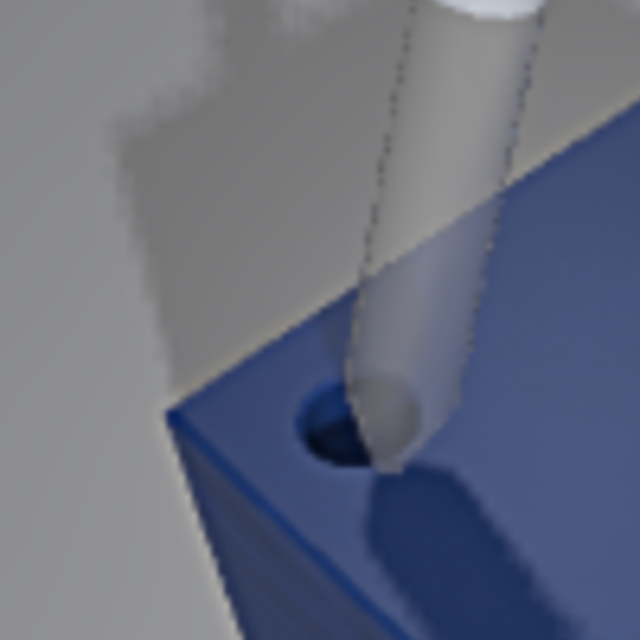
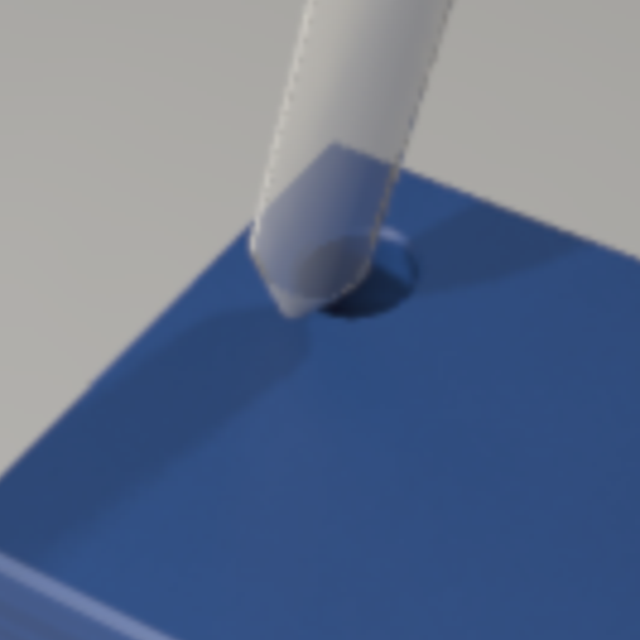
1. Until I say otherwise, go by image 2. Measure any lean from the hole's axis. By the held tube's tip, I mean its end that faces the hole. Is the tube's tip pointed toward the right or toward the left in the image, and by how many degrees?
Toward the left, 13°
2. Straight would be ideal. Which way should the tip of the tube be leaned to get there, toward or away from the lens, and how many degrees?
Toward the lens, 14°
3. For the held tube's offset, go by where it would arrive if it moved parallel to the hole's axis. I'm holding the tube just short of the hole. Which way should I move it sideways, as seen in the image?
Right.
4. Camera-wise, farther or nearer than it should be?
Nearer
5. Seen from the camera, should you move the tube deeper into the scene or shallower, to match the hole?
Deeper
